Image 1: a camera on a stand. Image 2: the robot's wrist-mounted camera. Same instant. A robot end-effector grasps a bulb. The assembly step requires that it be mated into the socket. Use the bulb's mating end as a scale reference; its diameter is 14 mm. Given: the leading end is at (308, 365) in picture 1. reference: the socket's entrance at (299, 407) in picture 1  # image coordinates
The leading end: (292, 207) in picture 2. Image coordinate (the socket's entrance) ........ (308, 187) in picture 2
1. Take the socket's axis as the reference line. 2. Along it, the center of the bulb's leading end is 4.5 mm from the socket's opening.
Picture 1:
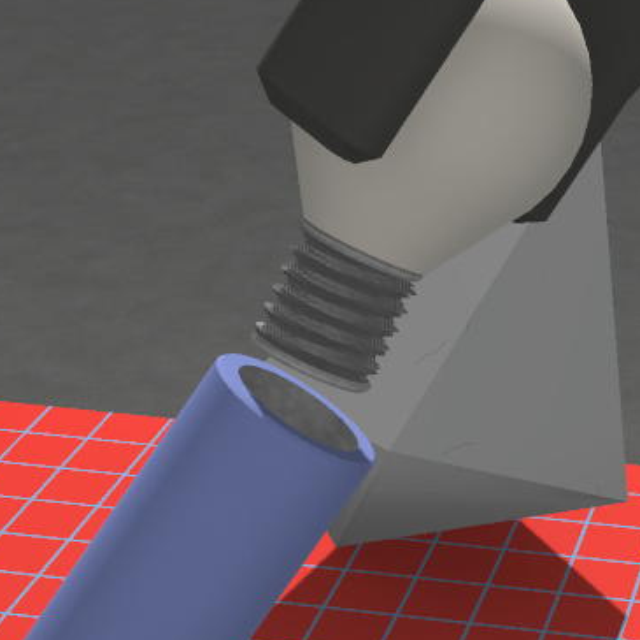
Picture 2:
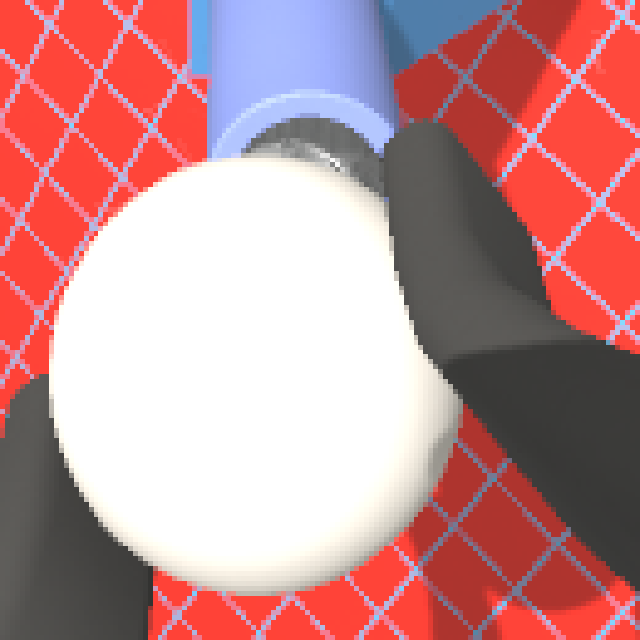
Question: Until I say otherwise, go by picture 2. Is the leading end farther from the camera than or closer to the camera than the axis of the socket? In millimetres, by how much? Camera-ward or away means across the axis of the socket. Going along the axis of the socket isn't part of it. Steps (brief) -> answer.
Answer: Picture 2: leading end at (292, 207), socket at (308, 187)
Picture 1: leading end at (308, 365), socket at (299, 407)
Let g be the gap along the axis, d the offset away from picture 2's camera, and s the offset to the right in picture 2
s ≈ -1.6 mm
In picture 2 it looks 1.8 mm out along the axis: 0.49 g + 0.87 d + 0.01 s = 1.8
In picture 1 it looks 4.2 mm out along the axis: 0.96 g - 0.23 d + 0.13 s = 4.2
Solving: g = 4.5 mm, d = -0.4 mm
=> Closer, 0.4 mm
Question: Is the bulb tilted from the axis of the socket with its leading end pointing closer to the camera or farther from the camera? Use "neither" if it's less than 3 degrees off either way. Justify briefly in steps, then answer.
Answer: If it were straight, the bulb would be seen about 30° from end-on
It's seen about 22° from end-on
Its back end leans 30 - 22 = 8° closer to the camera, so its leading end points farther from the camera
=> Farther
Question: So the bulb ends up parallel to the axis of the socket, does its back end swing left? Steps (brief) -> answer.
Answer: Leading end at (292, 207)
30 mm back along its center line: (260, 353)
If it were straight, that would be at (305, 406)
The difference has a component of 40.7 px left
At about 12.97 px/mm, that's 40.7 / 12.97 = 3.1 mm
Its back end leans asin(3.1 / 30) = 6° that way, so its leading end points right
=> No
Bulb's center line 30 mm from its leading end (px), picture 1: (431, 105)
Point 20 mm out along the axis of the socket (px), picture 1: (406, 254)
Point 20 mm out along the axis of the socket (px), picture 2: (318, 305)
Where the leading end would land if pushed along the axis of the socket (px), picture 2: (291, 184)
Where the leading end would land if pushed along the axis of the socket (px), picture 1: (285, 399)
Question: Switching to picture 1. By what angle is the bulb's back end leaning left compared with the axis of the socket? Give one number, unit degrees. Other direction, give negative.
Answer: 9
